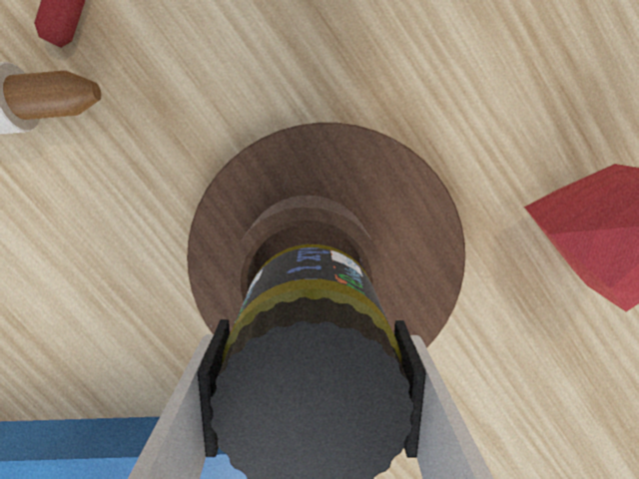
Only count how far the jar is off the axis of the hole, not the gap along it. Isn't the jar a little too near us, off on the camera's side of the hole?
No
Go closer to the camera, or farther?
Closer.
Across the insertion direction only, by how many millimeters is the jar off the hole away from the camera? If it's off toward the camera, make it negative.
+2.4 mm
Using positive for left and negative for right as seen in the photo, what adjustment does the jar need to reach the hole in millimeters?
+1.9 mm
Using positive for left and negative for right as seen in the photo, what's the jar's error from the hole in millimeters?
-1.9 mm
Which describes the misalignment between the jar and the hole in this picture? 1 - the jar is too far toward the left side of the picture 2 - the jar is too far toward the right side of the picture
2
